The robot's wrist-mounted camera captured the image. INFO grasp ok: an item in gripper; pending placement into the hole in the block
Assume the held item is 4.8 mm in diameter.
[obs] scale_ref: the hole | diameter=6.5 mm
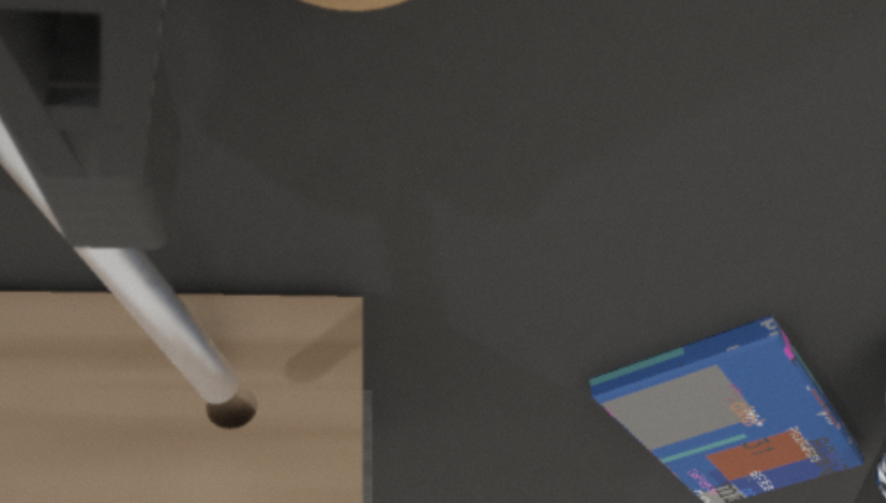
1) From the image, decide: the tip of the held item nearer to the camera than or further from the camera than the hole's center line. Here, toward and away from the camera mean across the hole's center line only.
nearer
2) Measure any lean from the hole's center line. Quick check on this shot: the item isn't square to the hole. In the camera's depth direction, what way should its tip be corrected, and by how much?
Toward the camera, 2°
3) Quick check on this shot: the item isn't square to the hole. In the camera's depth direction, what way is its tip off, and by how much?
Away from the camera, 2°
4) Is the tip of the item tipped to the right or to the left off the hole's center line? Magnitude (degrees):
16° right
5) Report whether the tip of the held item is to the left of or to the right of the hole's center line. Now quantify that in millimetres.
1.0 mm left
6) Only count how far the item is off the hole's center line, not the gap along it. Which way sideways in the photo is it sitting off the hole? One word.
left
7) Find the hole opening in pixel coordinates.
(231, 406)
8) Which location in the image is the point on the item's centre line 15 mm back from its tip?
(172, 327)
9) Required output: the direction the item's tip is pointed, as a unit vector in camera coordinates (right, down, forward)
[0.16, 0.58, 0.80]
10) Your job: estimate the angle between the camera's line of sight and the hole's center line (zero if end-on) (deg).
30
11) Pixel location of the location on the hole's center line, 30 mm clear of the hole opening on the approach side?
(214, 262)
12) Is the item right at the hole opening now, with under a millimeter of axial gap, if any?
no
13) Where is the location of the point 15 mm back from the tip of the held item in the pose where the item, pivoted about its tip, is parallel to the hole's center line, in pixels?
(211, 315)
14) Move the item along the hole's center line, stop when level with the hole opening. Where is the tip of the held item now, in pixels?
(225, 419)
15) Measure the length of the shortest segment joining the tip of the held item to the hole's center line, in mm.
2.0
